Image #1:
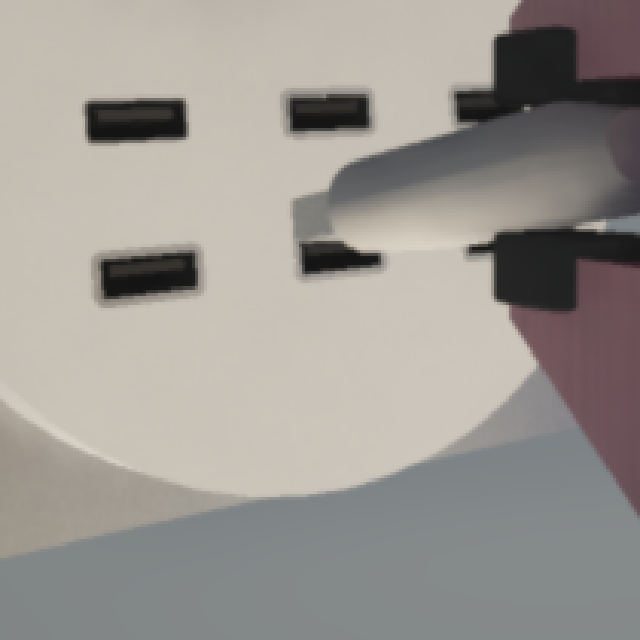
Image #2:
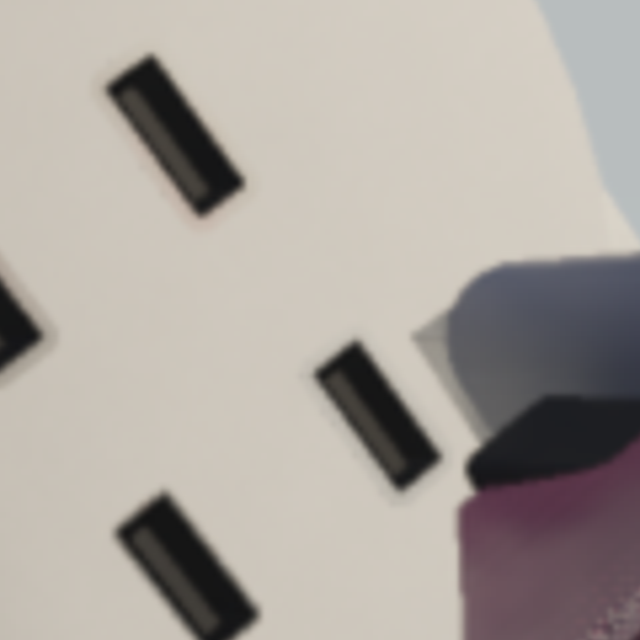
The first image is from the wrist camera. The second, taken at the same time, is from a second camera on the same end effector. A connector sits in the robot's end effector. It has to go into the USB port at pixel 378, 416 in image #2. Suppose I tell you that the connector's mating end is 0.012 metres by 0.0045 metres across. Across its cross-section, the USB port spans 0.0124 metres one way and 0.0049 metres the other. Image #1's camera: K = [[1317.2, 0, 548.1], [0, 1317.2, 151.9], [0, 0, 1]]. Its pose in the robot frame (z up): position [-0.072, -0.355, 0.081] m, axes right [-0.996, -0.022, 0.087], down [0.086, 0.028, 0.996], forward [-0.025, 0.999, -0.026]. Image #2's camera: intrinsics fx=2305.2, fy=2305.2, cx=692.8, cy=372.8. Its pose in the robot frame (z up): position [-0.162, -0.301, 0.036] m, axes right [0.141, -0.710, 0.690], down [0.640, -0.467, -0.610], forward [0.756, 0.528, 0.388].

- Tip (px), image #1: (341, 219)
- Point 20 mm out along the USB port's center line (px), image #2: (483, 423)
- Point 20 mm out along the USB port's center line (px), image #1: (212, 274)
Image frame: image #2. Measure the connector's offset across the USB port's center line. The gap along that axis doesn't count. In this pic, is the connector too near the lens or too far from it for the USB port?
Too near
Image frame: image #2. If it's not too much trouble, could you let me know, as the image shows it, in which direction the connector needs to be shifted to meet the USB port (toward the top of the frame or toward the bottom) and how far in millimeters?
Toward the bottom of the frame, 2.0 mm
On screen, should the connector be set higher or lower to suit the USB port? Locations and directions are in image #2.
lower
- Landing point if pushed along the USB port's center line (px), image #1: (200, 228)
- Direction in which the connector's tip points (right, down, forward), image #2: [-0.41, -0.02, 0.91]
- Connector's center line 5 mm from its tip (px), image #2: (514, 396)
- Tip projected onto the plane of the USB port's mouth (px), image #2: (277, 385)
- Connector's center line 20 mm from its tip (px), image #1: (448, 194)
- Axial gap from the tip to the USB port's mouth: 38.9 mm
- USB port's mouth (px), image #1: (149, 274)
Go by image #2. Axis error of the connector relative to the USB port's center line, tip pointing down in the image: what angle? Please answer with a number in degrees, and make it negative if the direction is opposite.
-0.9
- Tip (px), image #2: (487, 394)
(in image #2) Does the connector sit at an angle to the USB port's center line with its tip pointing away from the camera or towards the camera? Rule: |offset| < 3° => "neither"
Away
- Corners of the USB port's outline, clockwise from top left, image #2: (309, 373), (357, 335), (445, 458), (399, 496)
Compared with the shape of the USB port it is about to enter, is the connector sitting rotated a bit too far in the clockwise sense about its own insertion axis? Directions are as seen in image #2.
Yes
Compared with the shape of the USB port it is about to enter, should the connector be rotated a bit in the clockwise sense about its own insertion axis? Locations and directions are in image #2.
No
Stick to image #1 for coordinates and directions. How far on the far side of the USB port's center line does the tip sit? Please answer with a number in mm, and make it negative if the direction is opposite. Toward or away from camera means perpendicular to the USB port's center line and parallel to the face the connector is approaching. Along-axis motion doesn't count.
+6.7
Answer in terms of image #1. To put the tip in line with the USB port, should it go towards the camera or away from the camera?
Towards
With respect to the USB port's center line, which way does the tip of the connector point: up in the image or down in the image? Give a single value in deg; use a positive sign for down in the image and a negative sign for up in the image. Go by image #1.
+4.7
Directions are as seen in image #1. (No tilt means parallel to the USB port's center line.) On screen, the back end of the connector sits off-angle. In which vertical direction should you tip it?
Down
